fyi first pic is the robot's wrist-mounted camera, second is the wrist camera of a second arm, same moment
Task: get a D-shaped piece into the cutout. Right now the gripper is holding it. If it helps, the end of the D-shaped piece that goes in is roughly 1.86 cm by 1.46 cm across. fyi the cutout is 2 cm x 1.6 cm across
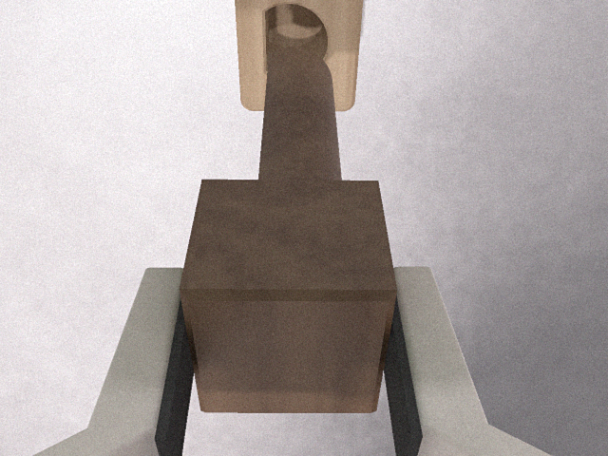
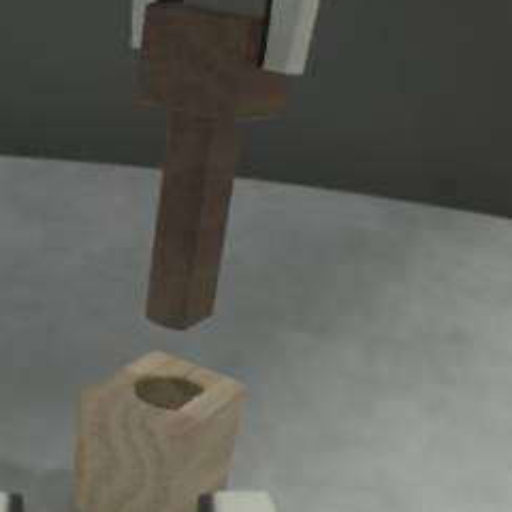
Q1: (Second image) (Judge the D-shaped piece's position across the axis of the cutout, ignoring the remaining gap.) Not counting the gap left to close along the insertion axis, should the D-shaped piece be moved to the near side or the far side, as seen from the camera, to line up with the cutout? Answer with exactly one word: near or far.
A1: near
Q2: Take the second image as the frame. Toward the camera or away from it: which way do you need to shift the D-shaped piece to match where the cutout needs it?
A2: Toward
